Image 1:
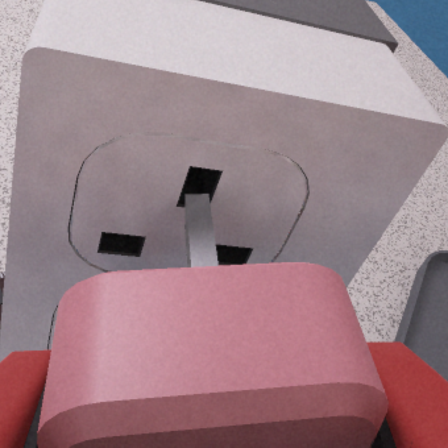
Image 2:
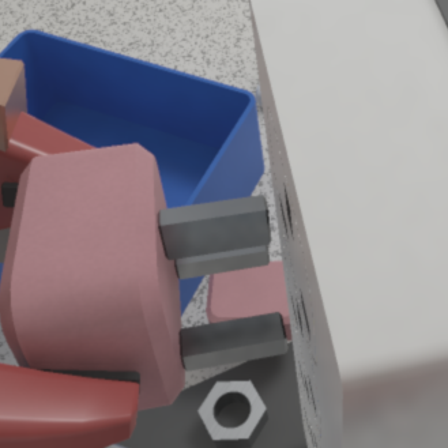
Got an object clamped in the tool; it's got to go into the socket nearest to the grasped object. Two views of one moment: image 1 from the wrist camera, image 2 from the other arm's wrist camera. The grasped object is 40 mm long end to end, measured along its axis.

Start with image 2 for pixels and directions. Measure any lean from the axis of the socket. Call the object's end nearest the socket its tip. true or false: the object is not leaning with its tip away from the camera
false
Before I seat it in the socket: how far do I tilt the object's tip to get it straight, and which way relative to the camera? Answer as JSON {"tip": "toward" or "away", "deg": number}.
{"tip": "toward", "deg": 2}
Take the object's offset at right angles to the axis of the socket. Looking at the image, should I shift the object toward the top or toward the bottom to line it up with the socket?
Shift it toward the top of the image.
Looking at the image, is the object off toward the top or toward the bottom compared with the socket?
It's off toward the bottom of the image.
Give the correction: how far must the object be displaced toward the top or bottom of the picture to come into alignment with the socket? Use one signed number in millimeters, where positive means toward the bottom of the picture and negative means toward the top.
-1.9 mm
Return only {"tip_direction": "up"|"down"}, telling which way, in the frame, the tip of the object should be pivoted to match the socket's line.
{"tip_direction": "up"}
